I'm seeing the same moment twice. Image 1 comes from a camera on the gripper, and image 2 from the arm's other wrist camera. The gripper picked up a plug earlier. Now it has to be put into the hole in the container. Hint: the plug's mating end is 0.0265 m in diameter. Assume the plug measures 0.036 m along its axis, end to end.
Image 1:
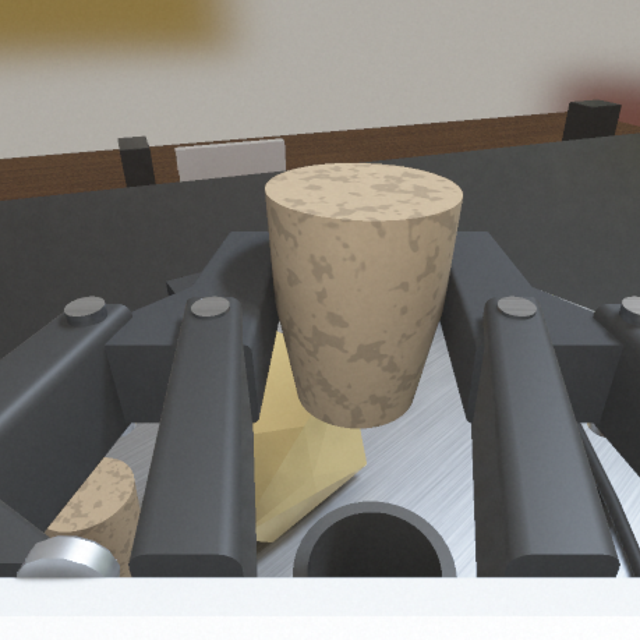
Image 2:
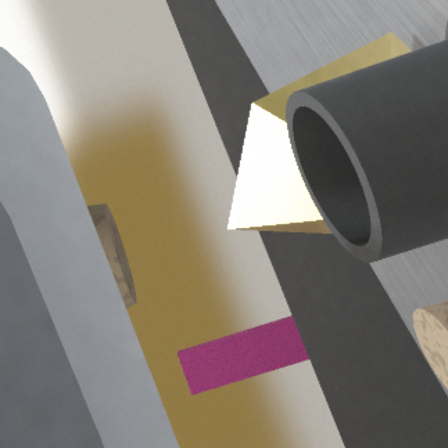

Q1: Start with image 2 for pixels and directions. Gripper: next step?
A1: Move the plug 2 mm toward the top of the picture and 7 mm to the near side. Then guide it straight in.

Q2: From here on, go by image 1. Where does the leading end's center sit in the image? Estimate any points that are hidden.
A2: (355, 388)

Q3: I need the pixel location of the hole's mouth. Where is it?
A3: (374, 568)

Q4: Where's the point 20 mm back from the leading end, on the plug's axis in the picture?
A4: (359, 285)

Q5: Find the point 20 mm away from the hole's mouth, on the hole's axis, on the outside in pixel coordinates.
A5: (378, 500)

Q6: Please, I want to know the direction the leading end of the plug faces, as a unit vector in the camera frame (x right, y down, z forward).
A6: [-0.03, 0.89, 0.46]

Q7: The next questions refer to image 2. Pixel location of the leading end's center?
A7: (120, 252)

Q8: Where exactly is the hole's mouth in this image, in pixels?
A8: (327, 174)

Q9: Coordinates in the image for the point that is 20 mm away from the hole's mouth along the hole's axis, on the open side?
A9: (223, 209)

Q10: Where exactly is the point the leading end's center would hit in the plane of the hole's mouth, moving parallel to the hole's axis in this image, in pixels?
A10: (320, 186)

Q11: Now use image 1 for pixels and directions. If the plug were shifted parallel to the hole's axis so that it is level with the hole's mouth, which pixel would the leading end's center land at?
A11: (352, 542)
